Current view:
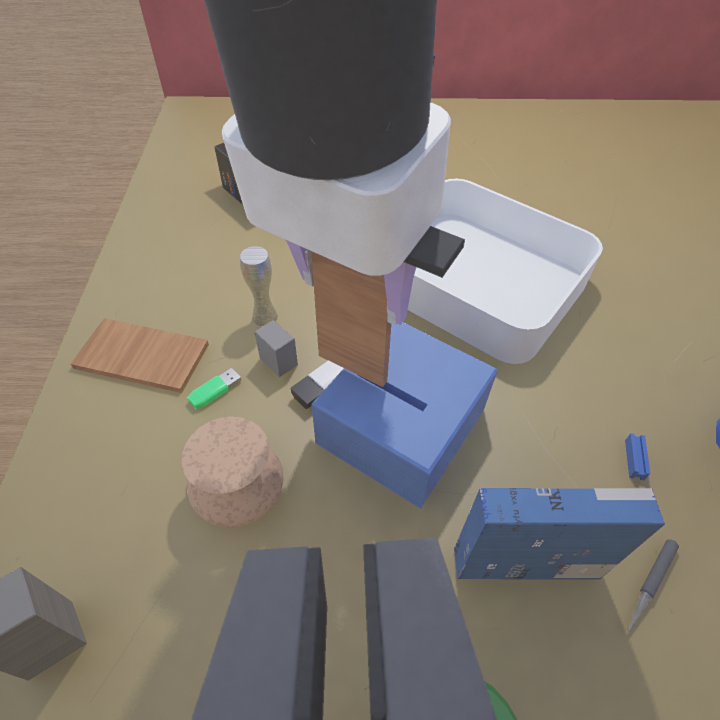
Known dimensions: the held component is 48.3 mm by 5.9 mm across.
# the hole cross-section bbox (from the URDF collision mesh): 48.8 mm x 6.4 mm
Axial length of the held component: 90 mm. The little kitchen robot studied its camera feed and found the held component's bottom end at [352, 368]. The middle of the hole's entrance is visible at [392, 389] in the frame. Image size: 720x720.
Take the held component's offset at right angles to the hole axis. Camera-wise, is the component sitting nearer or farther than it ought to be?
farther
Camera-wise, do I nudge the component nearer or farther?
nearer
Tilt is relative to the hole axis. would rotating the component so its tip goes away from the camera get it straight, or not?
yes
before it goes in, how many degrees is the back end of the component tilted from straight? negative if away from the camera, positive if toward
-4°
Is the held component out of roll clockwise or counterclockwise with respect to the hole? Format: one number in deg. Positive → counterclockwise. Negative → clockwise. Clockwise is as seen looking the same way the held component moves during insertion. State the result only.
2
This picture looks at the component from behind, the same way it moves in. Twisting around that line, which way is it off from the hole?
Counterclockwise.
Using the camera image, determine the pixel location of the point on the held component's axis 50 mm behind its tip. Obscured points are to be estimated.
[352, 310]
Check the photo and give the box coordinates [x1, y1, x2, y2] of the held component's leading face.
[318, 350, 387, 387]
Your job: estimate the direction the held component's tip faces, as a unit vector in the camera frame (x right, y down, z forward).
[-0.01, 0.67, 0.74]
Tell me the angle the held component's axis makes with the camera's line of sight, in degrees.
41°
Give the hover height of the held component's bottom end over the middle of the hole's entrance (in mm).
5.2 mm
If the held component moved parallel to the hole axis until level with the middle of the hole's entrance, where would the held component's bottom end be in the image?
[352, 373]
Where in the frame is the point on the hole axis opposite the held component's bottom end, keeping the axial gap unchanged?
[392, 384]
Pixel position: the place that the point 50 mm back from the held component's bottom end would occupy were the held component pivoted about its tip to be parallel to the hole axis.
[352, 314]
